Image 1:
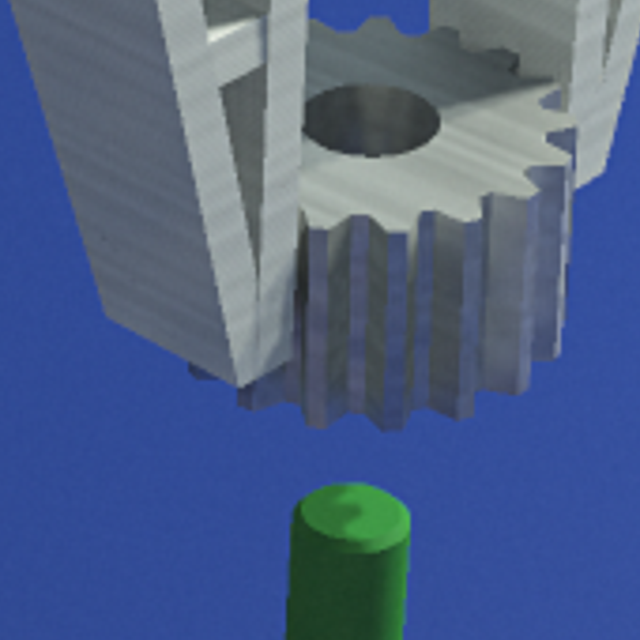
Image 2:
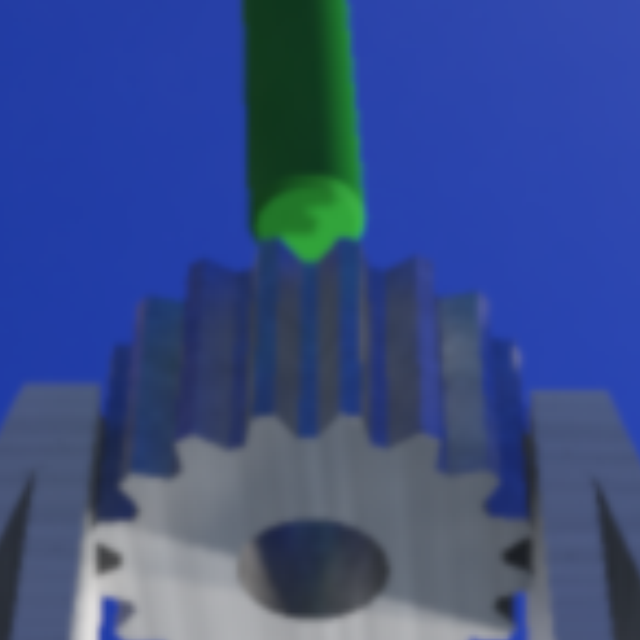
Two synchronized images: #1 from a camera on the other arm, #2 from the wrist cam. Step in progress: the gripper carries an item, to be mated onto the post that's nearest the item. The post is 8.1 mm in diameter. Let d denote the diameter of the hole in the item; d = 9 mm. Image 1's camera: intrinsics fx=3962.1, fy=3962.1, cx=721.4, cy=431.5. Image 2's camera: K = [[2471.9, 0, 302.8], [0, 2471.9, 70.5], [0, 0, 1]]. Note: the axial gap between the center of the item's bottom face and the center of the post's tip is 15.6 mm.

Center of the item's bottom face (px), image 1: (364, 315)
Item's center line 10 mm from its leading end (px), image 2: (313, 508)
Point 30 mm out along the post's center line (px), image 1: (375, 120)
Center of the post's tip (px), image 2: (306, 226)
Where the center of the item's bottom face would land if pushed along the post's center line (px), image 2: (306, 226)
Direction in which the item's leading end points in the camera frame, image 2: [0.01, -0.62, 0.79]
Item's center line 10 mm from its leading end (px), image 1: (367, 184)
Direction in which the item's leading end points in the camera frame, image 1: [-0.07, 0.81, 0.58]
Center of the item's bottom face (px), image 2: (315, 389)
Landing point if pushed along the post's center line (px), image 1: (352, 511)
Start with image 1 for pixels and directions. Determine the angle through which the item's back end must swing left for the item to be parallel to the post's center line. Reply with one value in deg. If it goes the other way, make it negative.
-2
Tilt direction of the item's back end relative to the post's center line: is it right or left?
Left
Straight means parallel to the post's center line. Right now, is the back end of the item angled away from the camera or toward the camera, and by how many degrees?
Toward the camera, 2 degrees
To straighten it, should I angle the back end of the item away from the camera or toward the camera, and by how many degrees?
Away from the camera, 2 degrees
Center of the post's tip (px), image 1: (351, 511)
